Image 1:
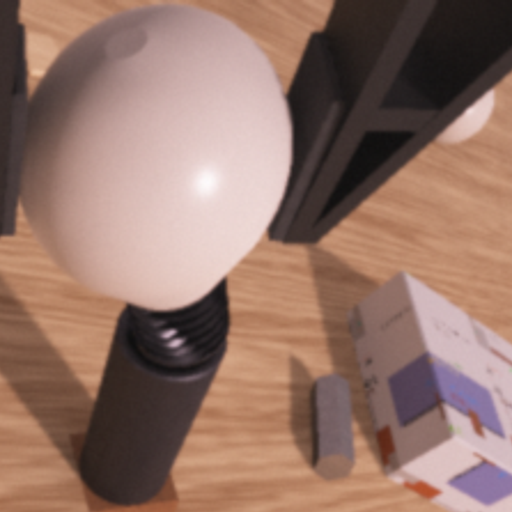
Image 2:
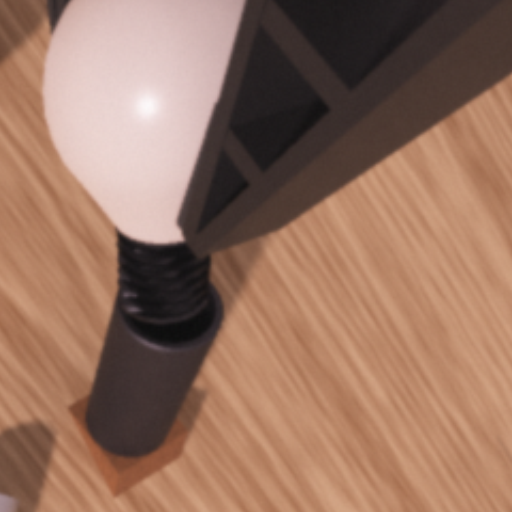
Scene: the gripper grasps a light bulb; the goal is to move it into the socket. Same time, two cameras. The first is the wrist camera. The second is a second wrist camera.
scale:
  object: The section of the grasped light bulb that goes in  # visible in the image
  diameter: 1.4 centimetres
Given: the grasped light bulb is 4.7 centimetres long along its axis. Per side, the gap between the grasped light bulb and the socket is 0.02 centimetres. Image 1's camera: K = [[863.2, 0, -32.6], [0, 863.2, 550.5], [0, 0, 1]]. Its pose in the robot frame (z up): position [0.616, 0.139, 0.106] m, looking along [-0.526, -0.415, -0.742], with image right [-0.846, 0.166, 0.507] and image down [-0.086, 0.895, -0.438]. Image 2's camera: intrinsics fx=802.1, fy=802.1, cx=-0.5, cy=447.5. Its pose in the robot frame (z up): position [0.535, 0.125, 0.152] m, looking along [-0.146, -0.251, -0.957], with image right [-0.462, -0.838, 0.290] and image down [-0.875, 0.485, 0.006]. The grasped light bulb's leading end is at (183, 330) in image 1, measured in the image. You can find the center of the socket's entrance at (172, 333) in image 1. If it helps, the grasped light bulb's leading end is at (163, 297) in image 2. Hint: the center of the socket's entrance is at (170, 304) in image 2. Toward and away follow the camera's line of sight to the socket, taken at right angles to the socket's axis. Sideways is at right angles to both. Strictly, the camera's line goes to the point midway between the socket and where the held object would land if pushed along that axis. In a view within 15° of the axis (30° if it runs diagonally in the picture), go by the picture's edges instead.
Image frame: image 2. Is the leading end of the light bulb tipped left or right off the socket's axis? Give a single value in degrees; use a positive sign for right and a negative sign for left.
15

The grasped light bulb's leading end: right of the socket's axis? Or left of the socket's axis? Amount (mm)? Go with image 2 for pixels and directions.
left, 1.4 mm

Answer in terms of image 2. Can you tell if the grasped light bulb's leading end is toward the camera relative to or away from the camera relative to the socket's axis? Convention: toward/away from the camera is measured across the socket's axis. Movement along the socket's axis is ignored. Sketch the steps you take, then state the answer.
Image 2: leading end at (163, 297), socket at (170, 304)
Image 1: leading end at (183, 330), socket at (172, 333)
Let g be the gap along the axis, d the offset away from image 2's camera, and s the offset to the right in image 2
s ≈ -1.4 mm
In image 2 it looks 0.6 mm out along the axis: 0.61 g + 0.79 d + 0.01 s = 0.6
In image 1 it looks 1.3 mm across the axis (right is positive): -0.92 d + 0.39 s = 1.3
Solving: g = 3.6 mm, d = -2.0 mm
=> toward

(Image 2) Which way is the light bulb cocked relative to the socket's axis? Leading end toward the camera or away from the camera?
toward
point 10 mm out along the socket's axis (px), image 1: (189, 287)
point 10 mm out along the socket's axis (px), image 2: (185, 264)
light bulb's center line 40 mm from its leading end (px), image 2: (168, 16)
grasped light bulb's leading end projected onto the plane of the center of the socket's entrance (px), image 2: (158, 311)
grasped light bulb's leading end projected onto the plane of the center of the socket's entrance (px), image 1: (177, 346)

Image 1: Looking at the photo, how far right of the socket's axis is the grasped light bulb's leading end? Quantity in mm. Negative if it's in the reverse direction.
1.4

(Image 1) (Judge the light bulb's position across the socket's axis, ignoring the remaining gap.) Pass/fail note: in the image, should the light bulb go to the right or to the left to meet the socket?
To the left
